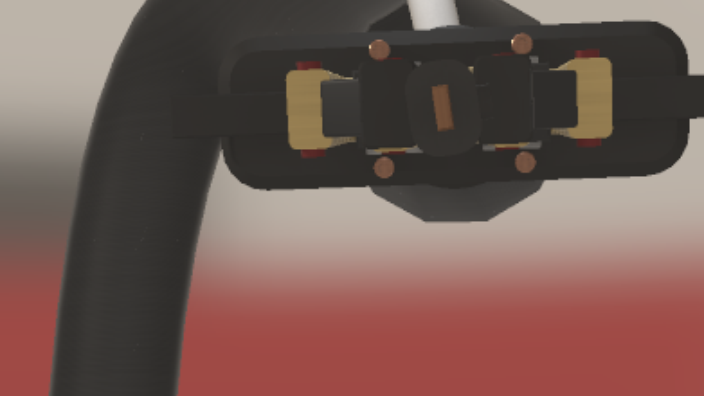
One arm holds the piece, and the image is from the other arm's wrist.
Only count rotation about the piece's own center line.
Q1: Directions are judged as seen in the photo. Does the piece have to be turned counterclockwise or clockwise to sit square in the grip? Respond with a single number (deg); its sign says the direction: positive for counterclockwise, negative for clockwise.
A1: -6.5

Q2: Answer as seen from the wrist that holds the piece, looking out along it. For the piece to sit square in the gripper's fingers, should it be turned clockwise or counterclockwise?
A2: counterclockwise
